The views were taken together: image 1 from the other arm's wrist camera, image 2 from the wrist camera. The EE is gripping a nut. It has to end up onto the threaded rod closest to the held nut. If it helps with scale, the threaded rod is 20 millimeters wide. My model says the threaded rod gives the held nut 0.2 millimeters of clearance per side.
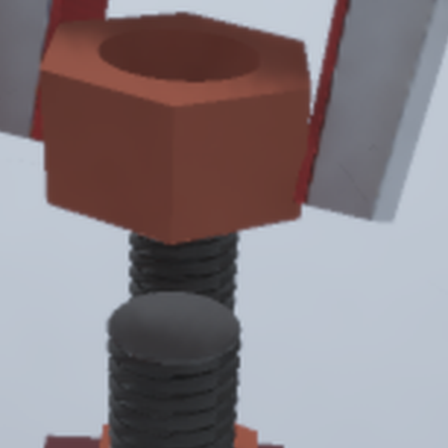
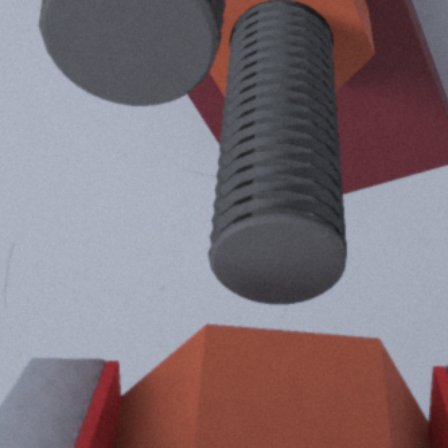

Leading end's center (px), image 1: (177, 183)
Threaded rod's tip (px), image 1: (174, 322)
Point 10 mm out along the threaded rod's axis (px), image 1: (176, 259)
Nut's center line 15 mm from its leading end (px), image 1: (180, 70)
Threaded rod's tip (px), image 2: (278, 265)
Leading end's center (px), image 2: (275, 407)
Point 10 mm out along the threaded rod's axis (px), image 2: (277, 326)
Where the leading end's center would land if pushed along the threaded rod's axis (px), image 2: (278, 265)
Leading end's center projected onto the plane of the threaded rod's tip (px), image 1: (174, 322)

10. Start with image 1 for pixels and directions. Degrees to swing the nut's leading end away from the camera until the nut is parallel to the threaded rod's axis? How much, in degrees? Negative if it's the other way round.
0

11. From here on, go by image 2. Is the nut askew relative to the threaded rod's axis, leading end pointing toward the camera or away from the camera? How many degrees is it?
0°
